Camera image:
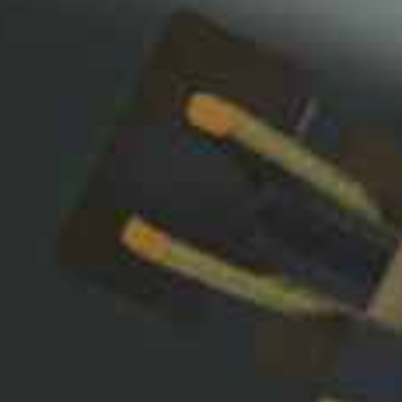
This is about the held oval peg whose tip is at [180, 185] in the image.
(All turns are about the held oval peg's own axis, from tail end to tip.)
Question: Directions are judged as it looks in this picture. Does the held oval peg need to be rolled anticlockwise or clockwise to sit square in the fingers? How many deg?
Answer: 0°
